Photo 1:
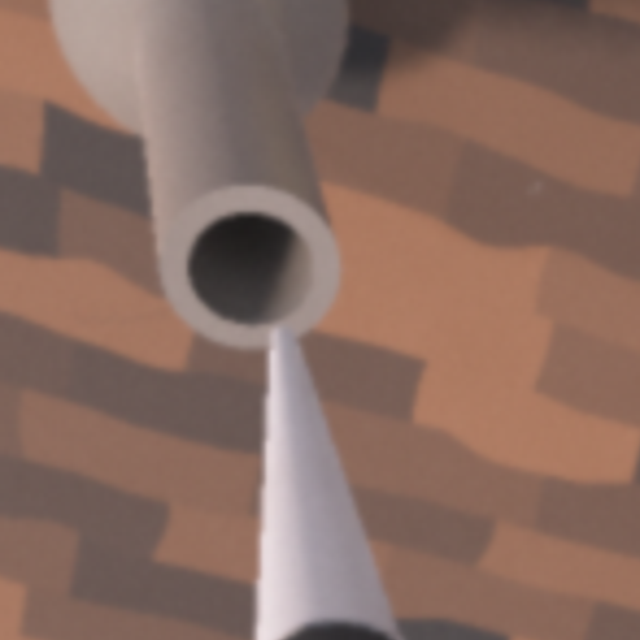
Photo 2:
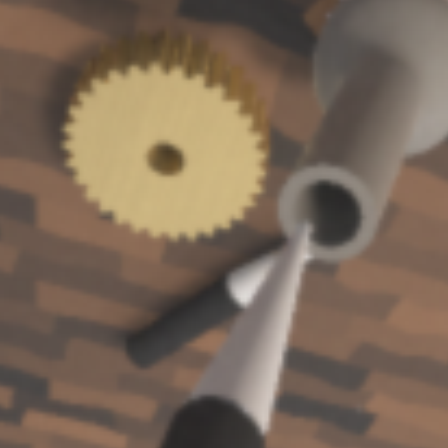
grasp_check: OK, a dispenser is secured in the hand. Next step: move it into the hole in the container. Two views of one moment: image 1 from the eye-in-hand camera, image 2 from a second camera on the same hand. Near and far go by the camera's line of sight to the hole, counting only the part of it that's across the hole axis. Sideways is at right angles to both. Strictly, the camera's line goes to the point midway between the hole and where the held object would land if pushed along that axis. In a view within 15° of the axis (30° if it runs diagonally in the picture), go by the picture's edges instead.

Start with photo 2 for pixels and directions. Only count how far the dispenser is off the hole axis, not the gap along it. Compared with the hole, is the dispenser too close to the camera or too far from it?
Too close
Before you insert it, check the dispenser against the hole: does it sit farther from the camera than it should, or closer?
Closer
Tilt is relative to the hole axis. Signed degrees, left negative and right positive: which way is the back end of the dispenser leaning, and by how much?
+2°
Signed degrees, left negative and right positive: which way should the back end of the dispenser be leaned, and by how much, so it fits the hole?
-2°
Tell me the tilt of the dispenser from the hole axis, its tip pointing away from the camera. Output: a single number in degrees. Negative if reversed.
-1
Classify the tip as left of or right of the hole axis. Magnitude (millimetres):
2.1 mm left
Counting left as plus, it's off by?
2.1 mm
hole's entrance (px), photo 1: (251, 270)
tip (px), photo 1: (283, 336)
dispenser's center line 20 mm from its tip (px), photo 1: (304, 476)
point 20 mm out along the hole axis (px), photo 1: (276, 403)
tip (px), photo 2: (304, 227)
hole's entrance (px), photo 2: (327, 214)
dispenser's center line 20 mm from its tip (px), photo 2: (269, 311)
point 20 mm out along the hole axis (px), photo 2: (292, 287)
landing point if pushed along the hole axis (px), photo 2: (317, 201)
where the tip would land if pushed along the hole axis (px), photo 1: (273, 287)
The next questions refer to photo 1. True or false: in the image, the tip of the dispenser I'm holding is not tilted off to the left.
True
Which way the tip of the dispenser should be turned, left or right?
It should be turned to the left.
